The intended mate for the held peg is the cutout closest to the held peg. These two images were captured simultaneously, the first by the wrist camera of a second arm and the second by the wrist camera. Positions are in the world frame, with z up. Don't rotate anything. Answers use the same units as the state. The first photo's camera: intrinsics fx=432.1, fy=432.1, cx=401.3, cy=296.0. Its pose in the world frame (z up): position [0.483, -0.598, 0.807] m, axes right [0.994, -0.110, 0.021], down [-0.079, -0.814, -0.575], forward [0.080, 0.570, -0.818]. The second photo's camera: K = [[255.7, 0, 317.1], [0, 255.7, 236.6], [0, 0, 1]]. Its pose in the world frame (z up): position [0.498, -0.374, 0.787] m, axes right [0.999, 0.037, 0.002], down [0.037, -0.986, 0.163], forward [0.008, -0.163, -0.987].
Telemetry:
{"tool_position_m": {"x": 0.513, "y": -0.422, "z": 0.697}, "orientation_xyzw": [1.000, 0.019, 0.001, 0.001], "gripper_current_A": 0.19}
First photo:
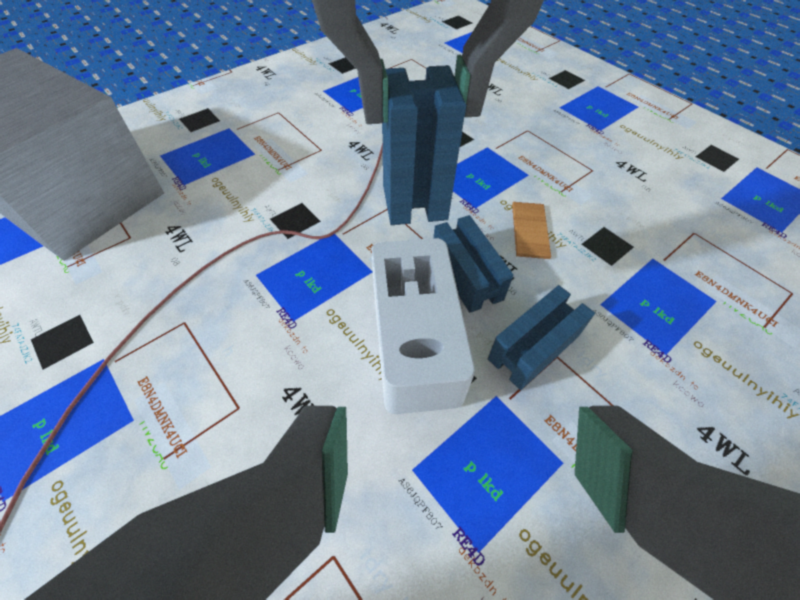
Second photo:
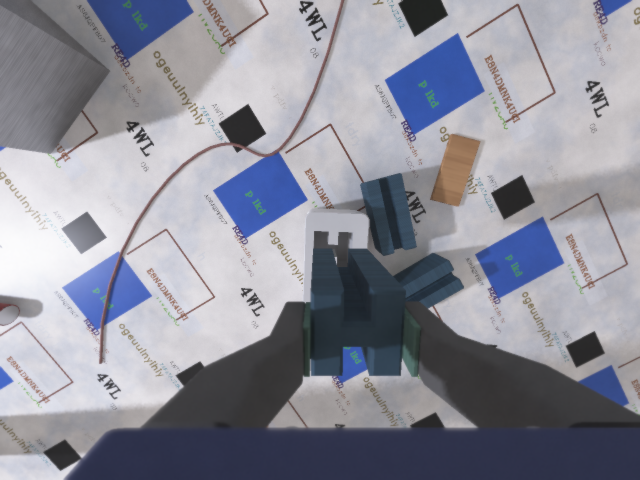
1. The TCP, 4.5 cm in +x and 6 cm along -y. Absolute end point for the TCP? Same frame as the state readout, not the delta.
{"x": 0.558, "y": -0.482, "z": 0.697}
